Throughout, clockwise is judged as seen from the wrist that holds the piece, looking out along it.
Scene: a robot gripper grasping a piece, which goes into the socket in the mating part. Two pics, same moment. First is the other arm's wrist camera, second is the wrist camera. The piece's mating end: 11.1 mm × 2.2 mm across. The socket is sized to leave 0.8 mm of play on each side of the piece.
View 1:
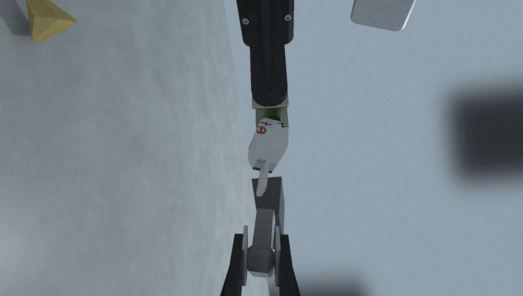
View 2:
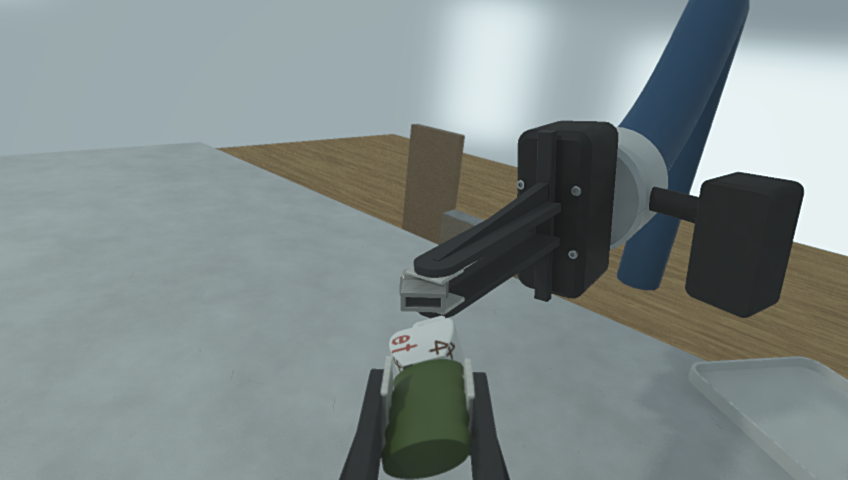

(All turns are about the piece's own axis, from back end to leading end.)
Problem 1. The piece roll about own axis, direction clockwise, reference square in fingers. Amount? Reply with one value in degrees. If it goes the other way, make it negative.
-18
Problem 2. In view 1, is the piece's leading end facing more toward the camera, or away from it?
toward
